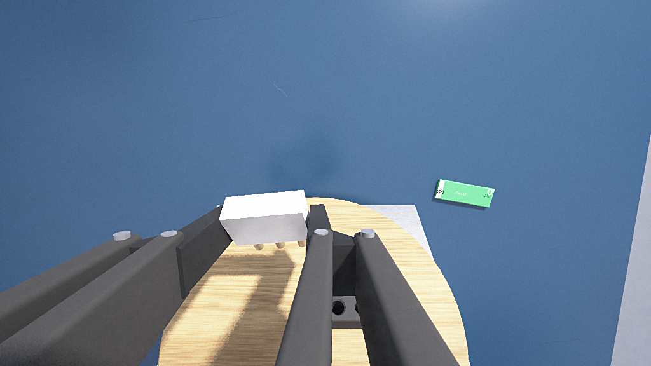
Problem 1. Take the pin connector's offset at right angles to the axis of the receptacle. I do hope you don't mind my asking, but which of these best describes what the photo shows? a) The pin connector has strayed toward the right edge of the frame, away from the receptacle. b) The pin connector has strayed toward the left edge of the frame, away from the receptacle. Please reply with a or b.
b

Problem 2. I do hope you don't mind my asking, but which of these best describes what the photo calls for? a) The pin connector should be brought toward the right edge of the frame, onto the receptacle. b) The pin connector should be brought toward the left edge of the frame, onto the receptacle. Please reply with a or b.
a

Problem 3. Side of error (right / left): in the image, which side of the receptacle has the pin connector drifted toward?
Left

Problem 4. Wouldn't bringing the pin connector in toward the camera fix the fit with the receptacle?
Yes

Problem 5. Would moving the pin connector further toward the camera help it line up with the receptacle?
Yes

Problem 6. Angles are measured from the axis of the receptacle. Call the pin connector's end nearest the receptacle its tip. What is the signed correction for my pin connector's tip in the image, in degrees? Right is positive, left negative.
-7°

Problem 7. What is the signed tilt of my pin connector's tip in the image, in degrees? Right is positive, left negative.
7°
